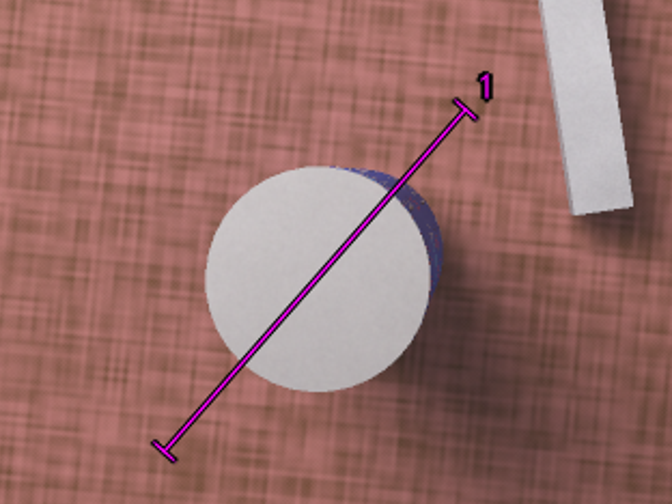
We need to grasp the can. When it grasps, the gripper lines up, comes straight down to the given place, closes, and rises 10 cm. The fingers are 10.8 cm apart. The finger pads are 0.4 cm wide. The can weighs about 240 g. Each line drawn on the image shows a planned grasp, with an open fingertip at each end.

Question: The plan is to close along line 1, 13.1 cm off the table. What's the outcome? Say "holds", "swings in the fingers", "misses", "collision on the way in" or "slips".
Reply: holds
